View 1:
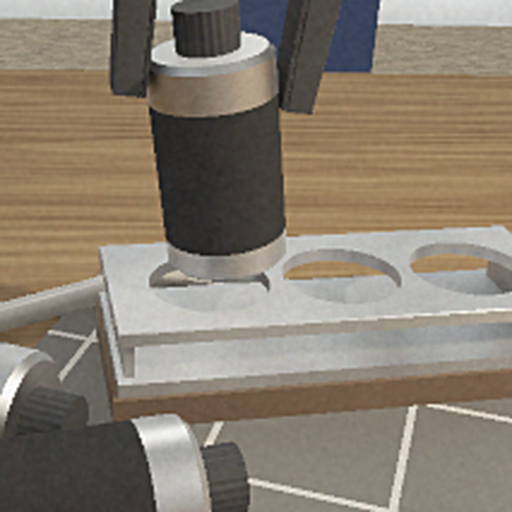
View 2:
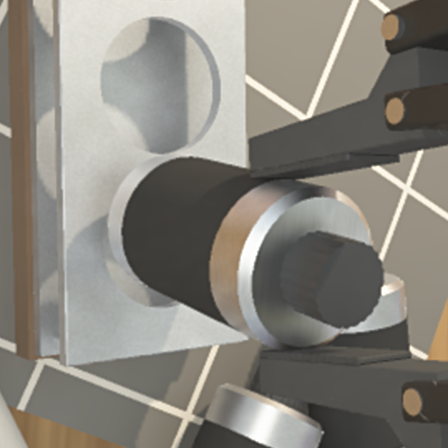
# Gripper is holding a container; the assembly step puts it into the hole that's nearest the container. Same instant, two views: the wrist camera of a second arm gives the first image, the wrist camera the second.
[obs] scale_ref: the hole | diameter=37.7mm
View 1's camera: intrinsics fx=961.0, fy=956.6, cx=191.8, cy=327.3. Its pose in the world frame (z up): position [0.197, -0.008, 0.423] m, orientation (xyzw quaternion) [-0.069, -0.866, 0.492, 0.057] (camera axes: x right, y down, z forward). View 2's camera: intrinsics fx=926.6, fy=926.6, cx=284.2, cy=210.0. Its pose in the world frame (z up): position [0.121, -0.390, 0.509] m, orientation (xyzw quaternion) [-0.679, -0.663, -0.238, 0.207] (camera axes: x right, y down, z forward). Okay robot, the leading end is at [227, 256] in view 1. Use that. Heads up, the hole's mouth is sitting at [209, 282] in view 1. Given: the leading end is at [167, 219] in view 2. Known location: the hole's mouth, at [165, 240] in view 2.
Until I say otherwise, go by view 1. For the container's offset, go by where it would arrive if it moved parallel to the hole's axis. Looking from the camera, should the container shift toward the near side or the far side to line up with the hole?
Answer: Near side
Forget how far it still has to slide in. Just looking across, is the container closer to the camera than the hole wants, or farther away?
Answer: farther away
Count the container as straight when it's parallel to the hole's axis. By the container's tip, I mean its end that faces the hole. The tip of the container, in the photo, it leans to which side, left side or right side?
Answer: right
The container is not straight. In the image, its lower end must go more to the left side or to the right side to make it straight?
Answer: left
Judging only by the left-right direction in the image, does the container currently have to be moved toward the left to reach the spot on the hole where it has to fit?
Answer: Yes
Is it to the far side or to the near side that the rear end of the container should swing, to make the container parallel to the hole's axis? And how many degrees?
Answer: Far side, 1°
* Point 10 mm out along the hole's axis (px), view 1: [211, 253]
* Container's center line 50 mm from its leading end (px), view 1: [213, 99]
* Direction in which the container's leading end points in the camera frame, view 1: [0.10, 0.85, 0.52]
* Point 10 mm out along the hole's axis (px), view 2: [183, 242]
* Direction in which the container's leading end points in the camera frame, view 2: [-0.59, -0.17, 0.79]
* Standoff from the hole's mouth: 7 mm
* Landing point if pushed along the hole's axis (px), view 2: [154, 218]
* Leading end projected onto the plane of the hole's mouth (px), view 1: [226, 276]
